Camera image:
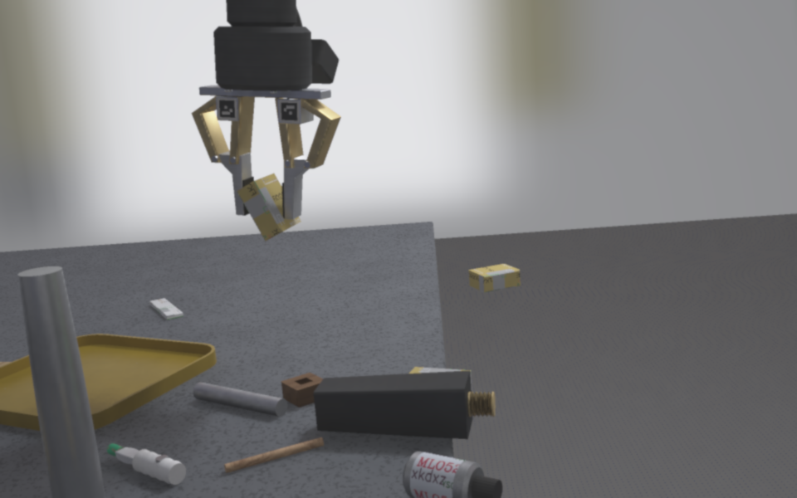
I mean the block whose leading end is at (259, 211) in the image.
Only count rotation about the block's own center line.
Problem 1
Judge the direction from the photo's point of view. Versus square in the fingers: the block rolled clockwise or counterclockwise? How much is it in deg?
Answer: 31 degrees counterclockwise
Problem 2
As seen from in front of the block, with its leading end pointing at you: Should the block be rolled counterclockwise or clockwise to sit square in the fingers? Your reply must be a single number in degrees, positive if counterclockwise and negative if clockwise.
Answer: -31
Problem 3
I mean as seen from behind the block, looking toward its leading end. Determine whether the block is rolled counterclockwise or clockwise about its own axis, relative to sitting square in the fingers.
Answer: clockwise
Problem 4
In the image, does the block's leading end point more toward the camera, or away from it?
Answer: toward
